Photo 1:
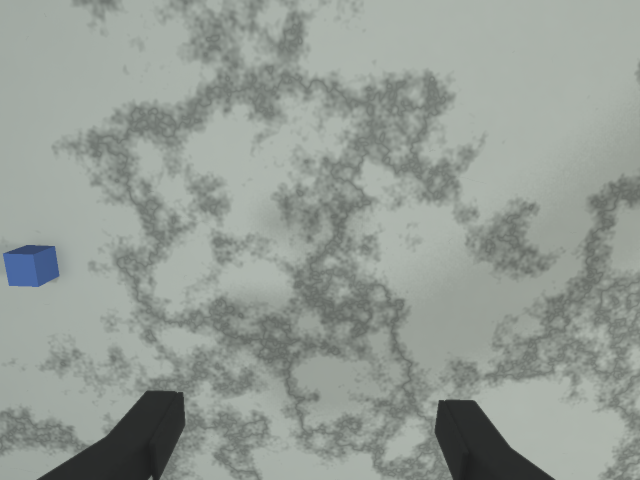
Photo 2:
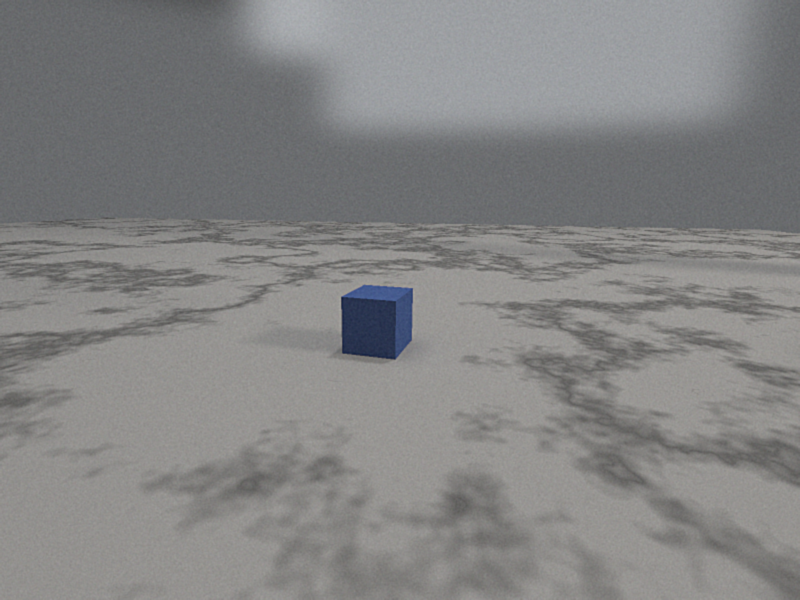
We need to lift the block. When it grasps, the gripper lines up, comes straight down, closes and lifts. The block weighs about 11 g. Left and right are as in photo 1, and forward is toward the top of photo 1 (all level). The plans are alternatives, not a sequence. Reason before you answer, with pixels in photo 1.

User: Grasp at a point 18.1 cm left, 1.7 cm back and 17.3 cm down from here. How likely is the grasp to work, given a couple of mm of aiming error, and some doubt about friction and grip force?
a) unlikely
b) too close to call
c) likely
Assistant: Open fingertips: [28, 265] and [123, 269]
Their height above the table: 1.1 cm
Way in: a finger hits the block at [15, 277].
Answer: a

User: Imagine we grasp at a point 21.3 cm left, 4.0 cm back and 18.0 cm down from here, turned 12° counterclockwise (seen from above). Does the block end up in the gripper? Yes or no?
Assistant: Open fingertips: [1, 299] and [88, 285]
Their height above the table: 0.4 cm
Way in: clear.
Between the pads: nothing. They close 0.5 cm to the side of it.
Answer: No

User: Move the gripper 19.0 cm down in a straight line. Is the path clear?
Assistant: Path of the gripper's tip: [310, 411] to [316, 239]
Height above the table: 18.4 cm to -0.6 cm
After 18.5 cm, a finger hits the table at [364, 236].
Answer: No.
